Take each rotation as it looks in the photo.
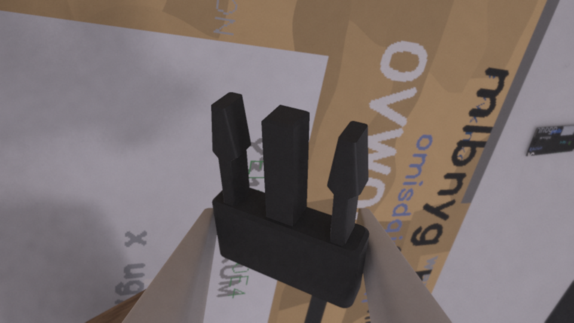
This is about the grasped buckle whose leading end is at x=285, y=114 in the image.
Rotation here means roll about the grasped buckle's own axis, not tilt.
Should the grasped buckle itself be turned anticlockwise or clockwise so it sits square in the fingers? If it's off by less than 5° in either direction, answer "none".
Anticlockwise
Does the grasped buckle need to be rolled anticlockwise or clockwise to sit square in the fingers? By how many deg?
Anticlockwise, 27°
